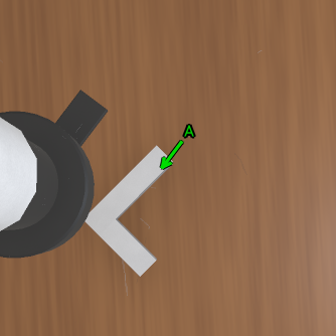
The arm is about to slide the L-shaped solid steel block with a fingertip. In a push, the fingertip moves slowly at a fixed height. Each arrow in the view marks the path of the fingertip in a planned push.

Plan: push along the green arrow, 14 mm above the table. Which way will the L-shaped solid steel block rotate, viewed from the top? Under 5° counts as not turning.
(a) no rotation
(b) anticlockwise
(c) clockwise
a
